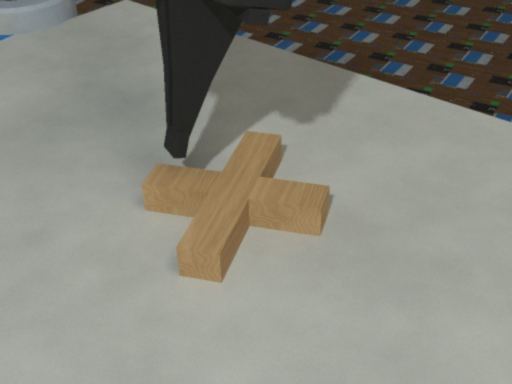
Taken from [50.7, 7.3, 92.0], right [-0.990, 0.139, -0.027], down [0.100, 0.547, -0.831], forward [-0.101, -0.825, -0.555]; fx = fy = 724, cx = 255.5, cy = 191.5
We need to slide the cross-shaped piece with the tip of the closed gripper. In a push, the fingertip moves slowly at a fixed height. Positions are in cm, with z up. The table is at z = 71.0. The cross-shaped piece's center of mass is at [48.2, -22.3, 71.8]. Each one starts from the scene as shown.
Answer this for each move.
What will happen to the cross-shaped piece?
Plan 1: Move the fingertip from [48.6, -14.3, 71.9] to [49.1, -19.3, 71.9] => It slides, and turns clockwise by about 15° (seen from above).
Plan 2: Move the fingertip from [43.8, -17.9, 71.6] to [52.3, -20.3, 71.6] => It slides, and turns clockwise by about 40° (seen from above).
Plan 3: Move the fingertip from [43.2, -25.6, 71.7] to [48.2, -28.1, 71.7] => It slides, and turns counterclockwise by about 30° (seen from above).
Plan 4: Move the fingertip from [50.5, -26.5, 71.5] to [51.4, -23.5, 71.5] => It slides, and turns counterclockwise by about 20° (seen from above).
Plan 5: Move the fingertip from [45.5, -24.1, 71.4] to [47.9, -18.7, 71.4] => It slides, and turns clockwise by about 45° (seen from above).
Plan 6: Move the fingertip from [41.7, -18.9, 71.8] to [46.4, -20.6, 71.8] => It slides, and turns clockwise by about 5° (seen from above).
